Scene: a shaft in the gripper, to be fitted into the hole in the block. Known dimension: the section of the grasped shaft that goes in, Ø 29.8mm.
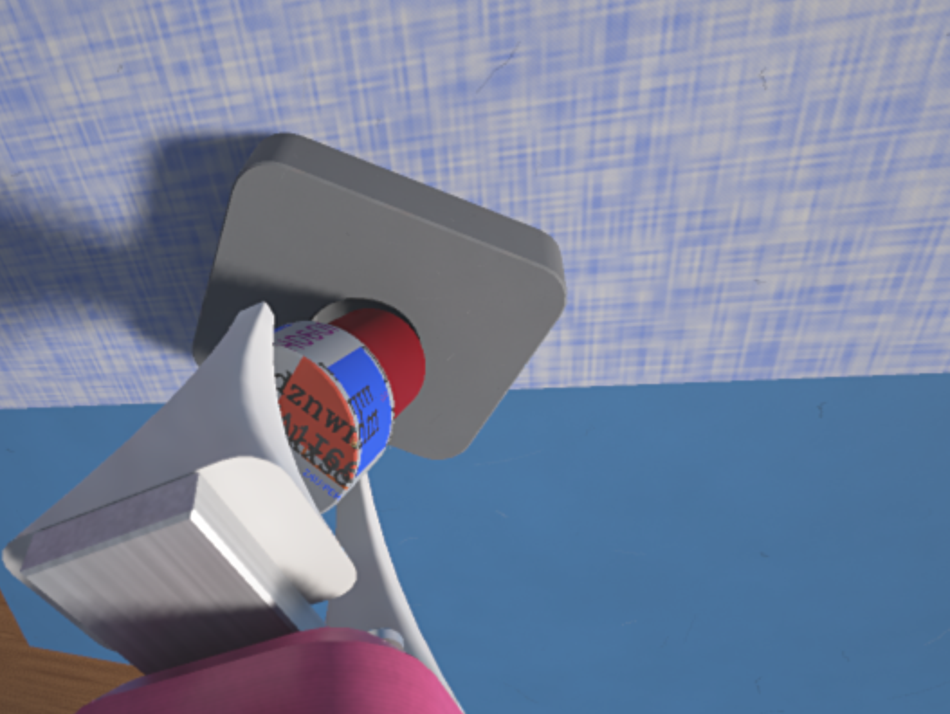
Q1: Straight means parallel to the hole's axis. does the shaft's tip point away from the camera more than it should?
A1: yes
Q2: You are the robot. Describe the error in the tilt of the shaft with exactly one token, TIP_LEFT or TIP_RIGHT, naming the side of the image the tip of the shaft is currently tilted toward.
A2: TIP_RIGHT
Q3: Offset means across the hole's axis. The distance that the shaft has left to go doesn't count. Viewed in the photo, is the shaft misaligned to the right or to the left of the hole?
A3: Right
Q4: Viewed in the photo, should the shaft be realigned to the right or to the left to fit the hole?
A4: Left
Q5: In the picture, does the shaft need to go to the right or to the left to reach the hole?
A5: It needs to go to the left.
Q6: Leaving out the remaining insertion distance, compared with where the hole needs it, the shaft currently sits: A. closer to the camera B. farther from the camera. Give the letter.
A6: A
